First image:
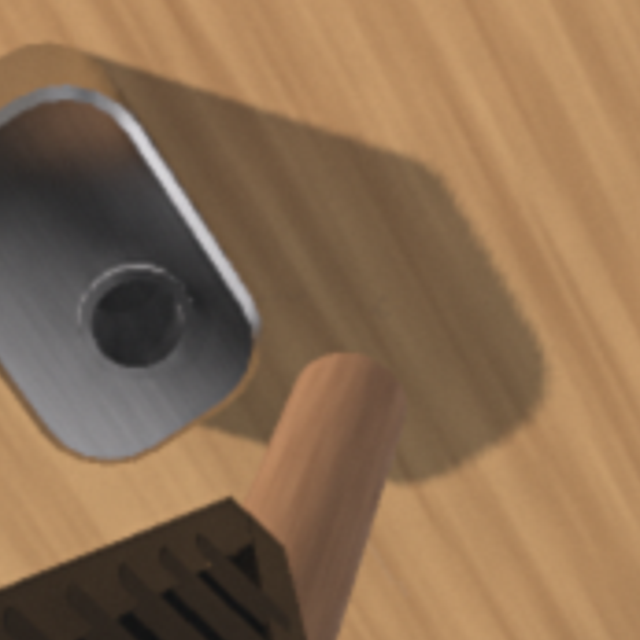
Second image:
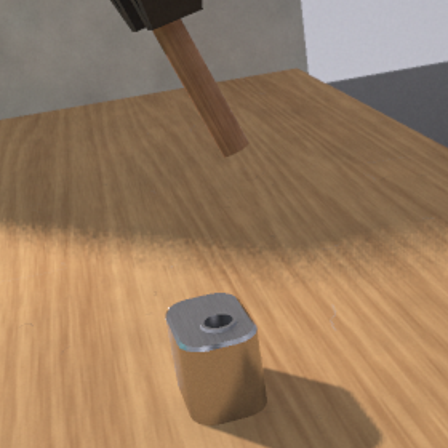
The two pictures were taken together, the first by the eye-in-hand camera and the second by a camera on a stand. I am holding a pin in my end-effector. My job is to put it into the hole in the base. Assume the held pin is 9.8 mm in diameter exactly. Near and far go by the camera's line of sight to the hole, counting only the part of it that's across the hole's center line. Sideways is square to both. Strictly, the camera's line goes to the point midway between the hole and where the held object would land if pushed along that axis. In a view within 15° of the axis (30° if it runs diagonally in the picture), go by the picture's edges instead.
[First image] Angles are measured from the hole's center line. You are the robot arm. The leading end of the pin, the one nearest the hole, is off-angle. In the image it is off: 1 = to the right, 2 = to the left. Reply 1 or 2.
1

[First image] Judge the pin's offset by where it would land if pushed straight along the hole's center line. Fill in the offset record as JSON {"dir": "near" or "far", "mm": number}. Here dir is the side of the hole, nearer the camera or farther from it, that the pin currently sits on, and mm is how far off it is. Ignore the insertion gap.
{"dir": "near", "mm": 4.0}

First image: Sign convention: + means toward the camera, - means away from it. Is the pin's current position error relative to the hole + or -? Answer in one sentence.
The error is +.

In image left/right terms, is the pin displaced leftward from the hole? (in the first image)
No

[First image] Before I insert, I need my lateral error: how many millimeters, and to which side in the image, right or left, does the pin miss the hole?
15.0 mm, right

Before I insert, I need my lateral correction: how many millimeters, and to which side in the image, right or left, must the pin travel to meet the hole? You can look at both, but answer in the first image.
15.0 mm, left
